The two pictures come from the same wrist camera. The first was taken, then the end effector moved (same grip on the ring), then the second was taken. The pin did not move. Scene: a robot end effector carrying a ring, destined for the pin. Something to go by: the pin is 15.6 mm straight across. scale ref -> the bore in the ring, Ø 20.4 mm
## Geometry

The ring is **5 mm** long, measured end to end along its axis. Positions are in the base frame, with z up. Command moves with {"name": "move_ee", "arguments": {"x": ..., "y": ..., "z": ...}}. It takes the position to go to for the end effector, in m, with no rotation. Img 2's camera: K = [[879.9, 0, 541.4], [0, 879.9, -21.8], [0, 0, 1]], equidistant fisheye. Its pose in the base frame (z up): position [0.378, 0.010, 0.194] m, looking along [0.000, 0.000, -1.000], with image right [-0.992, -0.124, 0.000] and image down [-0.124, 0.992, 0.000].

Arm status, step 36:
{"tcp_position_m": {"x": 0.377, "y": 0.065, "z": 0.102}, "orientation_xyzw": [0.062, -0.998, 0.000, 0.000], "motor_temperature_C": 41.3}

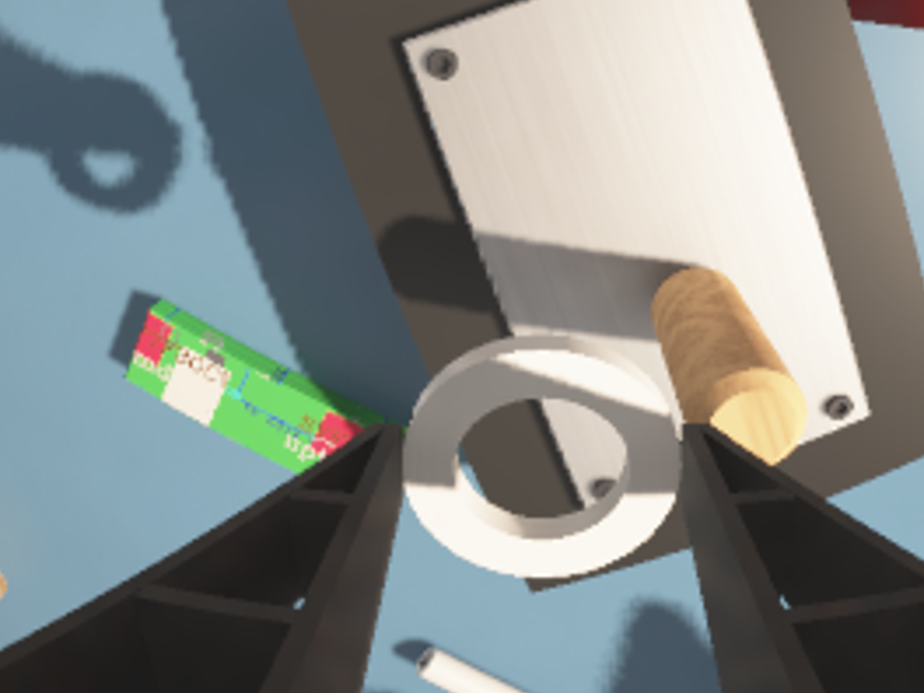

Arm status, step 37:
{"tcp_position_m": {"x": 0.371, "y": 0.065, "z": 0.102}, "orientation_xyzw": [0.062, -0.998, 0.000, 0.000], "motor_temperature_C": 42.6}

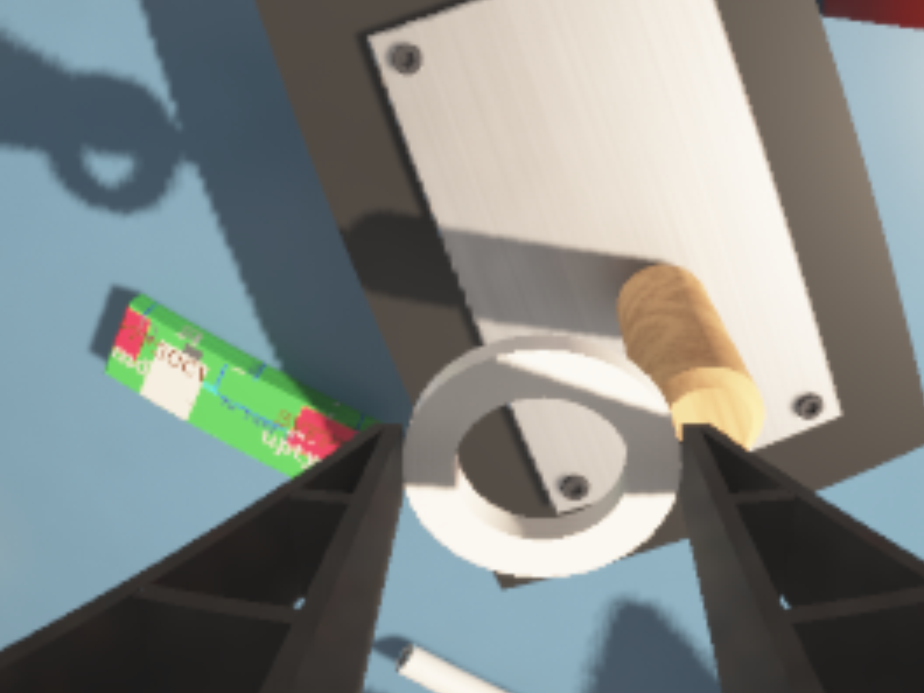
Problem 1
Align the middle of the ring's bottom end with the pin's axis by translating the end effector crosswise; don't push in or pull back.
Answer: {"name": "move_ee", "arguments": {"x": 0.351, "y": 0.061, "z": 0.102}}
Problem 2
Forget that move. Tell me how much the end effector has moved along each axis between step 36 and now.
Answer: {"x": -0.006, "y": 0.000, "z": 0.000}
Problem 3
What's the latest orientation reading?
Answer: [0.062, -0.998, 0.000, 0.000]
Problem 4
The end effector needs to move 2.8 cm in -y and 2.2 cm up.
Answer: {"name": "move_ee", "arguments": {"x": 0.371, "y": 0.037, "z": 0.124}}
